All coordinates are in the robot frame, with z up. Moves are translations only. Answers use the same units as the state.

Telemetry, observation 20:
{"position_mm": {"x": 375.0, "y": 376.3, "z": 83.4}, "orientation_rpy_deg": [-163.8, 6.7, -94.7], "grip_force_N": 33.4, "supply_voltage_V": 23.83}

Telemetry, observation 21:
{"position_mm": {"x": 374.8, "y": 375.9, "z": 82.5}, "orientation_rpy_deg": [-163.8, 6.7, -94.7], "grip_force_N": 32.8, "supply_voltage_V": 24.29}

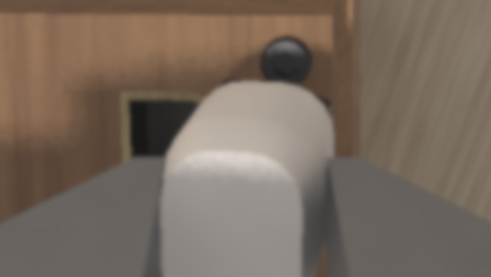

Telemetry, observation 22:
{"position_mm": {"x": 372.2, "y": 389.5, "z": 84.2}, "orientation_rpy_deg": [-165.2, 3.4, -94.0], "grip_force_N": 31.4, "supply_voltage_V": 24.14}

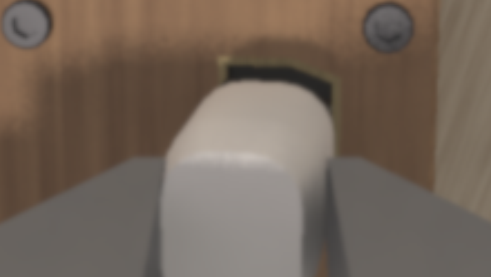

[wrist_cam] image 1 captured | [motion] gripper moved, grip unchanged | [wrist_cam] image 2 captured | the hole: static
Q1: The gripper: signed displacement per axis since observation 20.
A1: {"x": -2.8, "y": 13.2, "z": 0.8}
